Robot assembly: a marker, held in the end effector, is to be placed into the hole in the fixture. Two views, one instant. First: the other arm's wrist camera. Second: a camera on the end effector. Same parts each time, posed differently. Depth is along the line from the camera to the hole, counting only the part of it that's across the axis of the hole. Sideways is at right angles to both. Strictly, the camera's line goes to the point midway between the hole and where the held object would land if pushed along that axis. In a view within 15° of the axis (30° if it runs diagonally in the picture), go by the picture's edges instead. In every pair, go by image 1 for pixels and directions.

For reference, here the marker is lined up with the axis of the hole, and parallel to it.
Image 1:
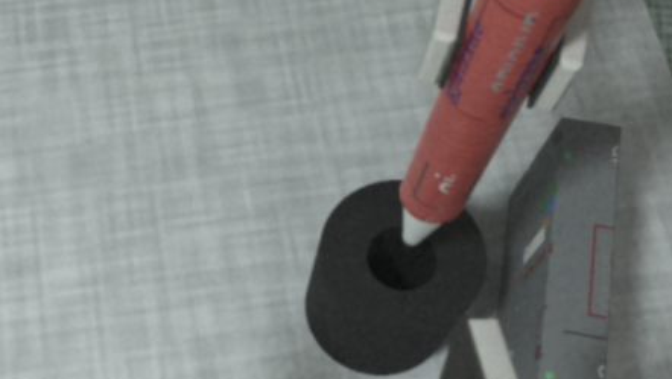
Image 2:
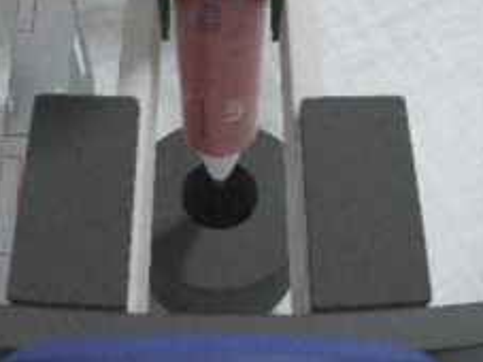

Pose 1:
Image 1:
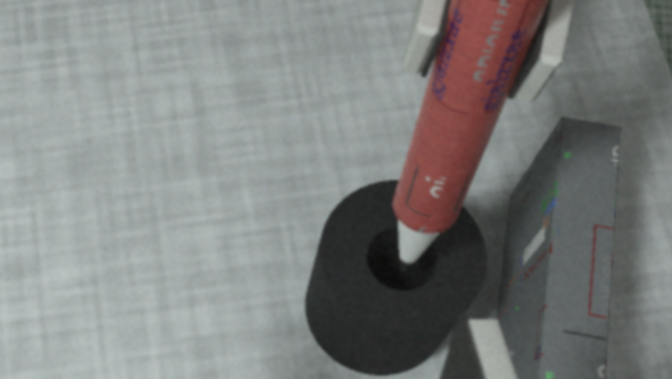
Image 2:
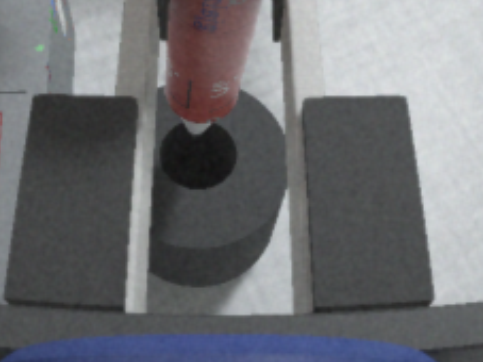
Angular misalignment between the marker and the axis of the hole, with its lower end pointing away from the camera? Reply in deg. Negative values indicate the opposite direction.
-5

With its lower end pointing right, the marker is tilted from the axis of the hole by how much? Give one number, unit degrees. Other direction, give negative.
4

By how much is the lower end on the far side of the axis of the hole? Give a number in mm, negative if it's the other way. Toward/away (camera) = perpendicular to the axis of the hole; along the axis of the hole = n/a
-4.5

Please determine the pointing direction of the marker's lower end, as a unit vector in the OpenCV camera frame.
[0.04, 0.43, 0.90]

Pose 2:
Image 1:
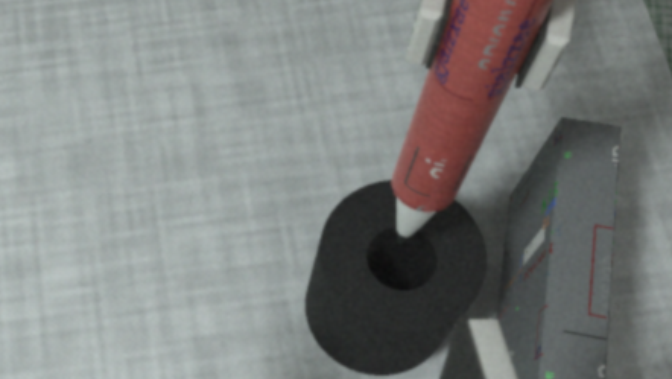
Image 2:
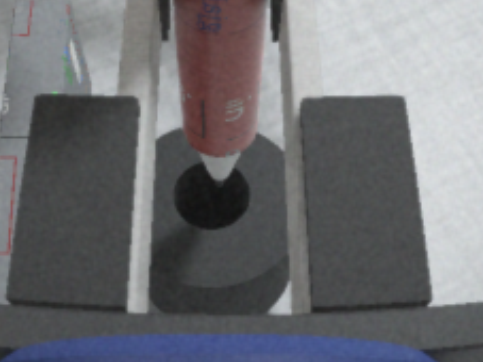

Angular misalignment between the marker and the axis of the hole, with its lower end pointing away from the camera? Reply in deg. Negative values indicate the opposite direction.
-1

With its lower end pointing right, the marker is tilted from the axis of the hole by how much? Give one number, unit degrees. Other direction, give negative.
1

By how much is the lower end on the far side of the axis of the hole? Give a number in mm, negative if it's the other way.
0.5

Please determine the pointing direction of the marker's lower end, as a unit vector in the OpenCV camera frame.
[0.03, 0.35, 0.94]

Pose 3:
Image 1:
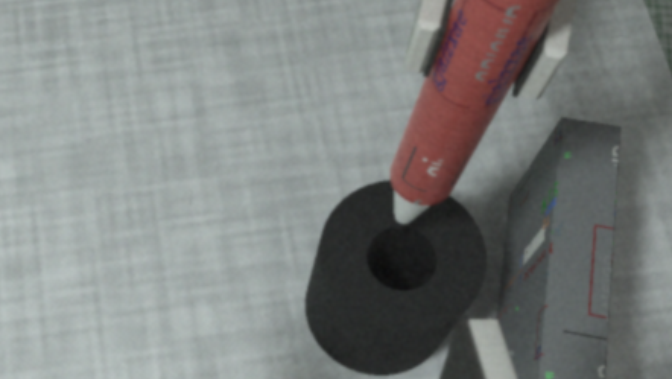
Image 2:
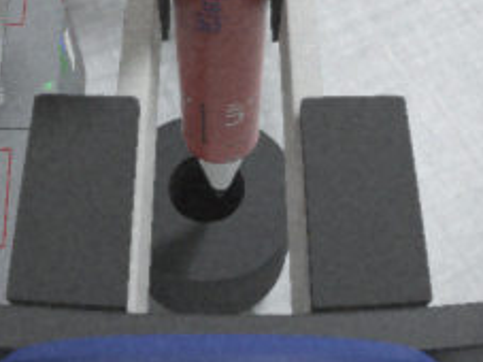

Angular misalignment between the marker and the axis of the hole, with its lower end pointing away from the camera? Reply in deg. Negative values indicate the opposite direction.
3

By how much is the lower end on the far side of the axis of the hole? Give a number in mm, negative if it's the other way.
5.0

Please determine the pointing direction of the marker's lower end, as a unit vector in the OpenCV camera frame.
[0.03, 0.28, 0.96]

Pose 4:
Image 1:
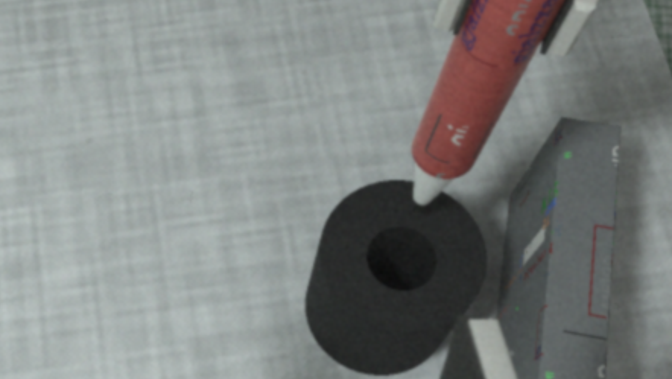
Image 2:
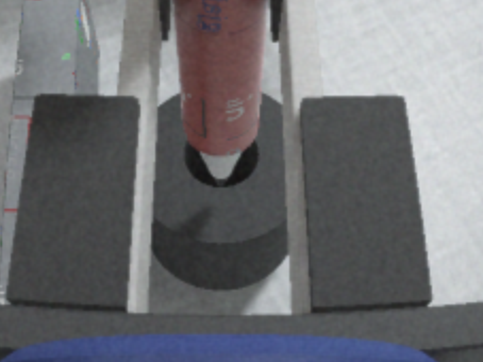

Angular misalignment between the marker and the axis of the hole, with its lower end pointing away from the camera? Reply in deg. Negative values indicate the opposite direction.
0

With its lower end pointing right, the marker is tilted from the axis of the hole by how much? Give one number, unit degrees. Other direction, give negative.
0

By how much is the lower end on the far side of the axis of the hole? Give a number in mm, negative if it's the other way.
13.1

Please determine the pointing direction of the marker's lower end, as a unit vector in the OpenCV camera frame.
[0.02, 0.33, 0.94]
